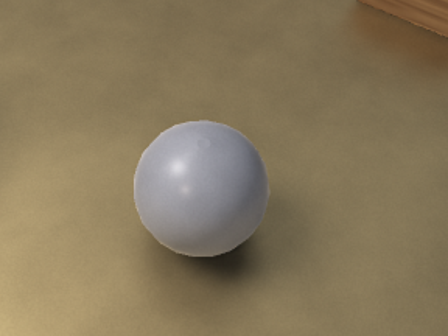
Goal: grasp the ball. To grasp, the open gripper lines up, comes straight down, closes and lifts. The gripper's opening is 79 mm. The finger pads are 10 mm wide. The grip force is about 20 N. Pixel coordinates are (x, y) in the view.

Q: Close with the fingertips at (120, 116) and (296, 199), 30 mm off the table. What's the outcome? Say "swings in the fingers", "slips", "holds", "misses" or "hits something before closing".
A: holds
